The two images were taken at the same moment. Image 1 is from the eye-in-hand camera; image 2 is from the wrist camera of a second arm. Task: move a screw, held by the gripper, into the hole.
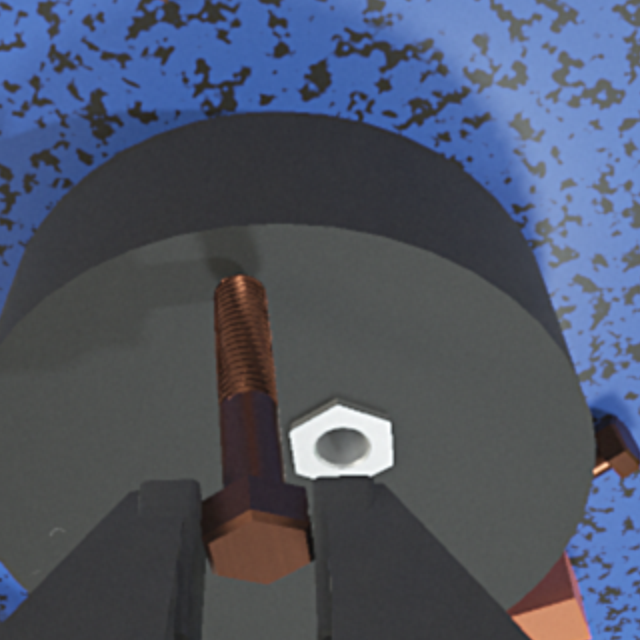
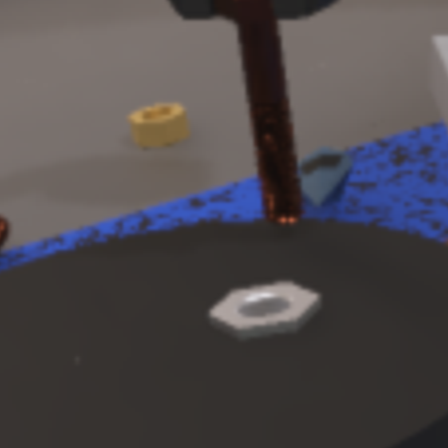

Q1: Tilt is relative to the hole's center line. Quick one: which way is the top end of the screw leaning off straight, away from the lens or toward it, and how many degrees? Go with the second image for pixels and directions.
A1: Toward the lens, 6°

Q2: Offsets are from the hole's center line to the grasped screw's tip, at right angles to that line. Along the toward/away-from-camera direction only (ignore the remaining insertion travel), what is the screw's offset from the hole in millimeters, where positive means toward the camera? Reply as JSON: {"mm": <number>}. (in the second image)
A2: {"mm": -36.7}

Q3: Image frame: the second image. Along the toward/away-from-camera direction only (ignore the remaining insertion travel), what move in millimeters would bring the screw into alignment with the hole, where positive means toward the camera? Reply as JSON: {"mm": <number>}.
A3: {"mm": 36.7}

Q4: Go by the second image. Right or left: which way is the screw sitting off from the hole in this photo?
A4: right

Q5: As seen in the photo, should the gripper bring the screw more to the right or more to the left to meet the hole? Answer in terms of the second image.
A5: It should bring it more to the left.

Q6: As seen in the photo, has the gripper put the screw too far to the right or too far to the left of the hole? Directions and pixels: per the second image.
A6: It has put it too far to the right.
